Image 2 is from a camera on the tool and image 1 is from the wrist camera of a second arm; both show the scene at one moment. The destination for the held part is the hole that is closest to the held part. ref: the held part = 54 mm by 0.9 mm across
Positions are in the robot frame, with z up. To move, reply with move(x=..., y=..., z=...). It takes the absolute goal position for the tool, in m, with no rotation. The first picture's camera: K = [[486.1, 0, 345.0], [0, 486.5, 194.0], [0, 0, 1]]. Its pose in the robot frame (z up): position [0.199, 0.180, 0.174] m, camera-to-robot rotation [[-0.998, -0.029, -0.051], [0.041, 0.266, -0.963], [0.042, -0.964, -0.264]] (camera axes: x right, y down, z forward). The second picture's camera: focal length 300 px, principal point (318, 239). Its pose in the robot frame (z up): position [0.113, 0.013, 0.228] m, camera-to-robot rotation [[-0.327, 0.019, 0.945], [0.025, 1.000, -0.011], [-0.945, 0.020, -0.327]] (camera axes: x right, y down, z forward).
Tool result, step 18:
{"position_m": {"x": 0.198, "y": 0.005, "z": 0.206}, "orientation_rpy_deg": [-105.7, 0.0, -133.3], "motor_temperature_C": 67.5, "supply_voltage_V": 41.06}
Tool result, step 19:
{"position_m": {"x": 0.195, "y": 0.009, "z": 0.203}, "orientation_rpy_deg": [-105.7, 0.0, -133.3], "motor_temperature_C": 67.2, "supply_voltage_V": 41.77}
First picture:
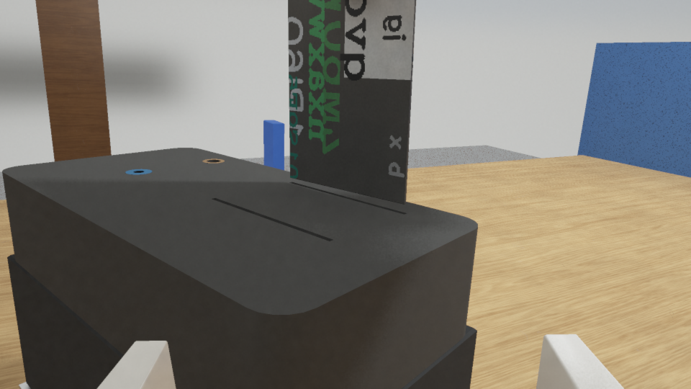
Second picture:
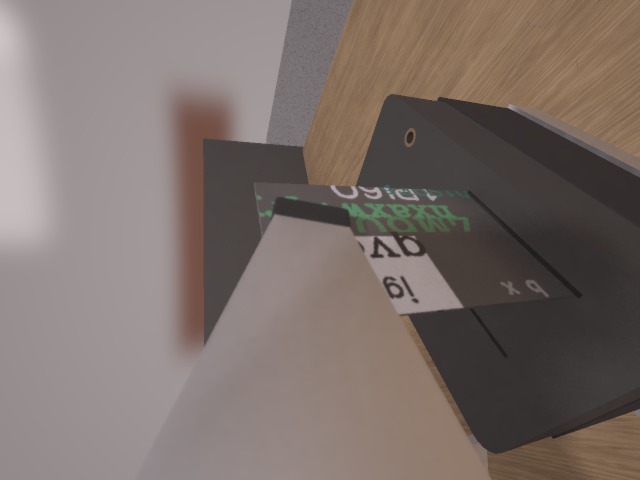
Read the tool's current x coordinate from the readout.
0.195

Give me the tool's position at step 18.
{"x": 0.198, "y": 0.005, "z": 0.206}

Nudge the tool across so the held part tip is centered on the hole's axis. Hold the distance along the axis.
move(x=0.195, y=0.009, z=0.203)

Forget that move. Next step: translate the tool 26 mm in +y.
move(x=0.195, y=0.035, z=0.203)
